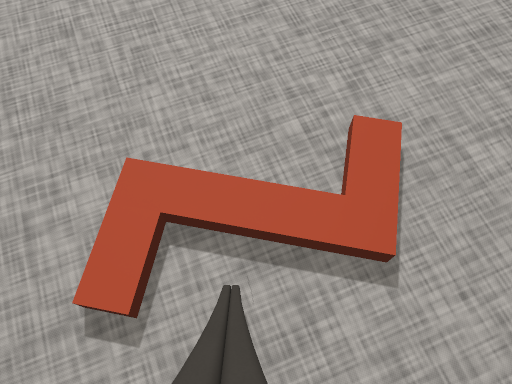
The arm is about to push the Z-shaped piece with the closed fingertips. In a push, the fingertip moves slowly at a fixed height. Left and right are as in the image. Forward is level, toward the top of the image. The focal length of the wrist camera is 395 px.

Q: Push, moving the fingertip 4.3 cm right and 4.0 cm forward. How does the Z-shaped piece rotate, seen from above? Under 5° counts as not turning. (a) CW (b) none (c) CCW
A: c

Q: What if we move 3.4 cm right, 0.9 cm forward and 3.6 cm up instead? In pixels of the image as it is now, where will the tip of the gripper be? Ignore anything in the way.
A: [323, 258]
